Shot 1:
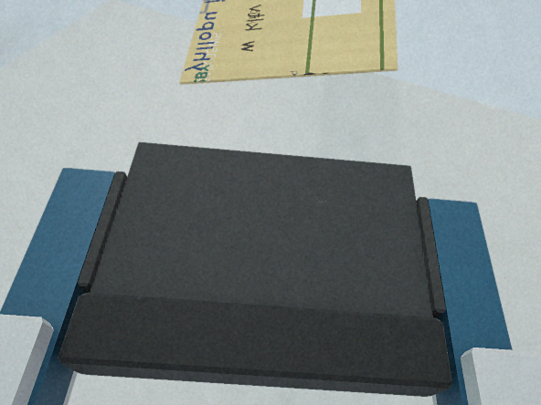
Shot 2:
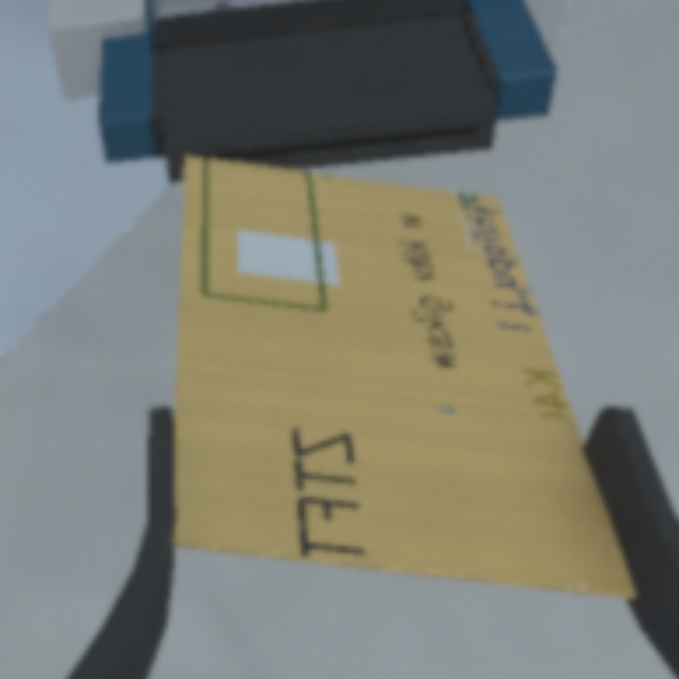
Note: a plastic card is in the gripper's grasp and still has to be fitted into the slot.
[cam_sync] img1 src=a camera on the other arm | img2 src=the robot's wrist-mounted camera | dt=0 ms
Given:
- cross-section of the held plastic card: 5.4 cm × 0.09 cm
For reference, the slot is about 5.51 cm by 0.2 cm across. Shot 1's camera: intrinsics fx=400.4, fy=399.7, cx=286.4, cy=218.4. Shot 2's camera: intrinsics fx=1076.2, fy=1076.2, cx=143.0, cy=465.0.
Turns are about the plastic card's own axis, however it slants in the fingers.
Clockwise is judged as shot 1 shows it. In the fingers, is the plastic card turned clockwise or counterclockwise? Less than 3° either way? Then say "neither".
counterclockwise
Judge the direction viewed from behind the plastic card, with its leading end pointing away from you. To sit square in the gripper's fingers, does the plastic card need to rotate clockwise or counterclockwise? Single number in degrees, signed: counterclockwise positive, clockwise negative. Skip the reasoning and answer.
7
